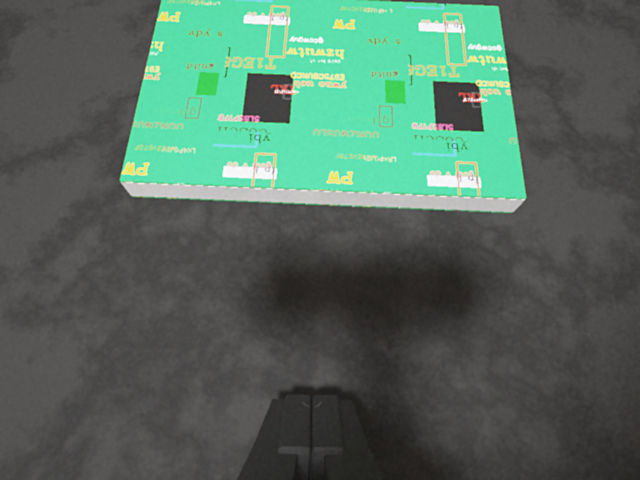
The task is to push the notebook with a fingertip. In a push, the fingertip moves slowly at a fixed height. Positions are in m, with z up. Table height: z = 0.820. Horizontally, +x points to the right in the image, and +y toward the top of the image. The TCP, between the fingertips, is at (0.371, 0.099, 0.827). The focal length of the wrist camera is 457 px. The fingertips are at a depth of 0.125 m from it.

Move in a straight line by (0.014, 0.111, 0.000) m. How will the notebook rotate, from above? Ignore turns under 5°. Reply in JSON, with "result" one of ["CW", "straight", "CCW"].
{"result": "CCW"}
